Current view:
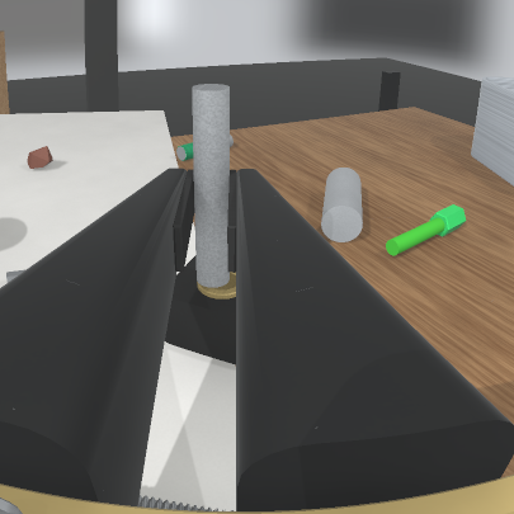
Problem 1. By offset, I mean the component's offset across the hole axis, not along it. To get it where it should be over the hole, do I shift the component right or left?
right
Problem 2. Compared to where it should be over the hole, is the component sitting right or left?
left
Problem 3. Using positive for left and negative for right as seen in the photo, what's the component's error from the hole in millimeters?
+3 mm
